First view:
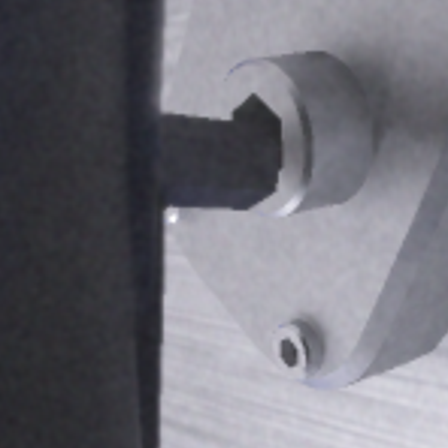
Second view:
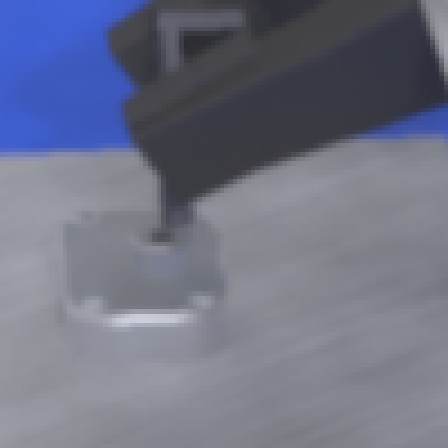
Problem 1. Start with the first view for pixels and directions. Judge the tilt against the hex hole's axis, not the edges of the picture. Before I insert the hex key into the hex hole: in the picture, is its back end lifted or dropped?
Lifted

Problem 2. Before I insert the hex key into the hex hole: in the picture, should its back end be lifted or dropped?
Dropped

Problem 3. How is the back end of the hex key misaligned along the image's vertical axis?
Tilted up

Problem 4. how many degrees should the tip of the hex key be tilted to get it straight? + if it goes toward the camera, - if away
+11.2°

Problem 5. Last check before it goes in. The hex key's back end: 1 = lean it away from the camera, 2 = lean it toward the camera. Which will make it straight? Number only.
1

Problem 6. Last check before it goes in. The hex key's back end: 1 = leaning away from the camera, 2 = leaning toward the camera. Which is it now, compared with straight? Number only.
2

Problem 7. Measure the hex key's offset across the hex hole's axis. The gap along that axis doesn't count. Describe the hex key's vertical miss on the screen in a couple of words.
Too far down

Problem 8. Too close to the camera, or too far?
Too close.

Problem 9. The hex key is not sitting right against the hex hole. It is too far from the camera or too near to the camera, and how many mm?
Too near to the camera, by 2 mm.
